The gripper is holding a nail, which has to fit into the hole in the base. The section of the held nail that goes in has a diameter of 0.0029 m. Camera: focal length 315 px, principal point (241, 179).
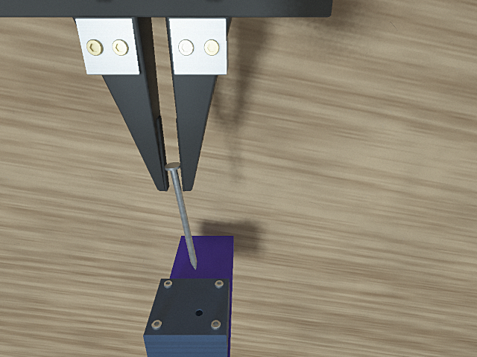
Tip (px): (195, 269)
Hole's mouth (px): (199, 312)
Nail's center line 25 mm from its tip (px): (186, 226)
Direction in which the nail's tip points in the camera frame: [0.11, 0.89, 0.44]
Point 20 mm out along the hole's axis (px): (196, 283)
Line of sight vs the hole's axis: 41°
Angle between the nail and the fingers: 6°
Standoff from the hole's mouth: 29.4 mm
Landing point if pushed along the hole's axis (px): (199, 312)

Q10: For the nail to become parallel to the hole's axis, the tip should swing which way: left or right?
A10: Left

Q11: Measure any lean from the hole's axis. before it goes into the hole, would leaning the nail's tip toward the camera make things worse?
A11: yes

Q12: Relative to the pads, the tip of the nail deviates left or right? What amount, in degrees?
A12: 6° right
